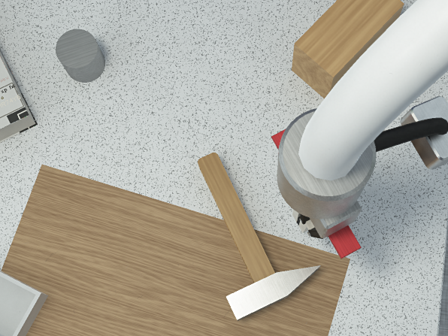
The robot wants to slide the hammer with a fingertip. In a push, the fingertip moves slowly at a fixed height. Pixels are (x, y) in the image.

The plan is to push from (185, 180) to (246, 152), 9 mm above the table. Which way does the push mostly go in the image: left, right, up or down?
right

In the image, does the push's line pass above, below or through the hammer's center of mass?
Above it

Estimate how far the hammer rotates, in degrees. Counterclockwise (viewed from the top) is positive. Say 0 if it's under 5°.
-26
